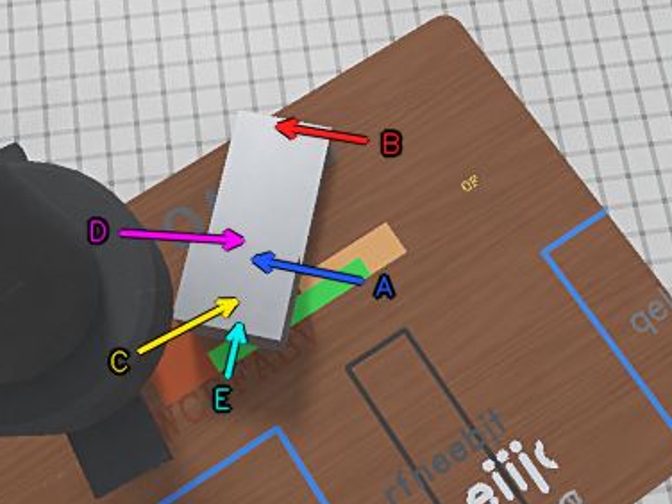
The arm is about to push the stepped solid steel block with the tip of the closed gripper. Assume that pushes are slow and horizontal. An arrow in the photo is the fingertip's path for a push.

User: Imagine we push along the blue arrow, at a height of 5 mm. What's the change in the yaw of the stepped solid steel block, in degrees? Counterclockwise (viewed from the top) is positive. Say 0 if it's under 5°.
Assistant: 0
